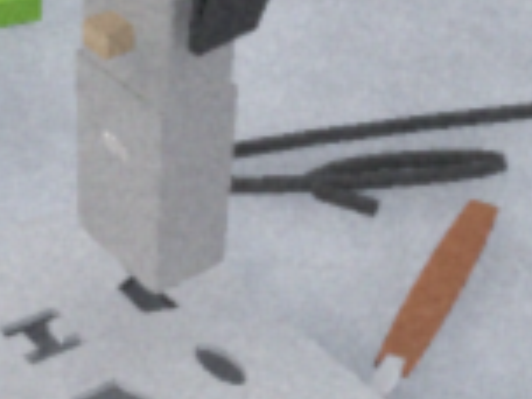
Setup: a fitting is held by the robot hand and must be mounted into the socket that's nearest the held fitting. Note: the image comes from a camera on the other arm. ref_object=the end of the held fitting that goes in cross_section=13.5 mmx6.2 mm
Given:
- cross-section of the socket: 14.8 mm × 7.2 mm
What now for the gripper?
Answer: Tilt the fitting's rear end 3° away from the camera, pivoting on its bottom. Shift the fitting 0.7 mm left and 1.8 mm away from the camera. Then push it straight in.
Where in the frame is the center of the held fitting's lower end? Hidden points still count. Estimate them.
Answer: (148, 275)
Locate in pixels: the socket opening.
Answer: (144, 294)
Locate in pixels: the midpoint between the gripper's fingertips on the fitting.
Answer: (156, 1)
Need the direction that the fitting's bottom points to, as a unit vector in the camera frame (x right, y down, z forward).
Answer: [0.03, 0.75, 0.66]
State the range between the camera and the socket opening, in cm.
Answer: 28.3 cm
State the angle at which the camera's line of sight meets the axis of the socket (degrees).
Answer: 52°
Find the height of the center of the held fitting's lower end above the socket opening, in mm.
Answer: 6.5 mm
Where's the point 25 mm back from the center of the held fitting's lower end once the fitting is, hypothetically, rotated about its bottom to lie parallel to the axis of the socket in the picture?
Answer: (153, 175)
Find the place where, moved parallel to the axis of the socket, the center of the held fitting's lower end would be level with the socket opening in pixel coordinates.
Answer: (147, 299)
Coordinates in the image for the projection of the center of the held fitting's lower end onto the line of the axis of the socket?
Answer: (145, 270)
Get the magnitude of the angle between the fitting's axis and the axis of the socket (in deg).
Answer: 3°
